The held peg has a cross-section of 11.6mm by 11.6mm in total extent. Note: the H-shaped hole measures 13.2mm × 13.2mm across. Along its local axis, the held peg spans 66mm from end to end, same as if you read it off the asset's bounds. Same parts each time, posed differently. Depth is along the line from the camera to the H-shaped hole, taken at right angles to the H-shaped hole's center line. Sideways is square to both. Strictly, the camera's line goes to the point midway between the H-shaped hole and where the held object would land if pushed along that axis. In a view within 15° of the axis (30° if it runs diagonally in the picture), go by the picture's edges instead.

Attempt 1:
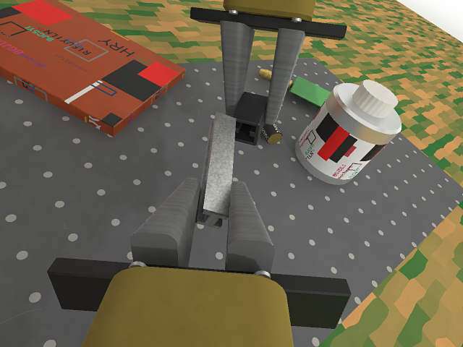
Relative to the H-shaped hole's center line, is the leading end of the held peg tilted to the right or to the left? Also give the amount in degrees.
13° left
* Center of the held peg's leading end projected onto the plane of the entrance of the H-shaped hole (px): [225, 117]

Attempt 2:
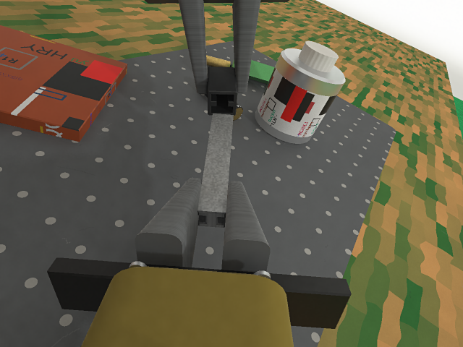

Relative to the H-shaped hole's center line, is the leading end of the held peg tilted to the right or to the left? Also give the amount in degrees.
6° right
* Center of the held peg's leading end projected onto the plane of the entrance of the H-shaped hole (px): [222, 106]

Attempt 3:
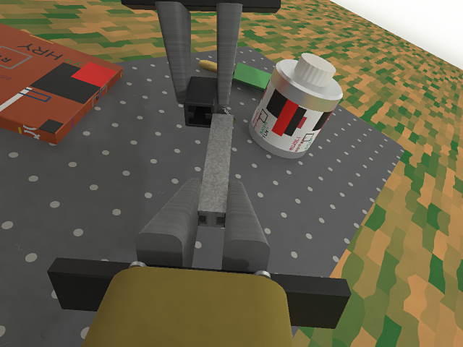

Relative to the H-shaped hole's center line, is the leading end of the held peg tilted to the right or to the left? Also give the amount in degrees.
0°
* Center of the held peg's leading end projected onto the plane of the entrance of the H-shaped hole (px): [223, 117]

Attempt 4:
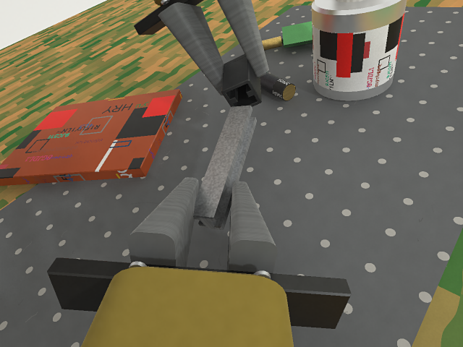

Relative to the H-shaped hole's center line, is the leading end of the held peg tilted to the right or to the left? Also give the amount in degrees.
14° right
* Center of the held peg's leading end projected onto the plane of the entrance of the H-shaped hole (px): [244, 101]

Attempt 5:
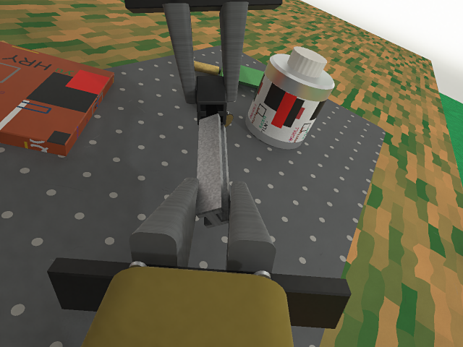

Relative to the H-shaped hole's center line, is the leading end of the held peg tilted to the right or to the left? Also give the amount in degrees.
2° right
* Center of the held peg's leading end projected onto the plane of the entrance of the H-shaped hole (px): [212, 115]

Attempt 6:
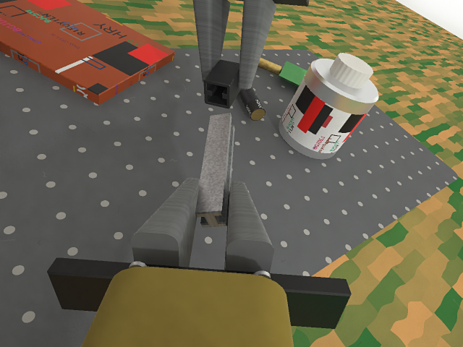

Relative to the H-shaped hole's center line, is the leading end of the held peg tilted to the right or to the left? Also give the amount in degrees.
14° left
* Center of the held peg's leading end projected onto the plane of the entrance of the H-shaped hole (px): [235, 100]
